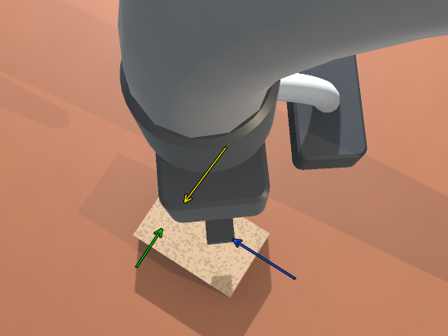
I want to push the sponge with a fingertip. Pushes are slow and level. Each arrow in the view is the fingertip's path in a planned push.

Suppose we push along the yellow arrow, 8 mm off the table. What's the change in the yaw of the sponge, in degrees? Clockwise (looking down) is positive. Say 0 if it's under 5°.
-19

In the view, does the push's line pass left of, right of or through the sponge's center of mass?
Left of it

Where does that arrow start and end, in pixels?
From (225, 147) to (184, 201)
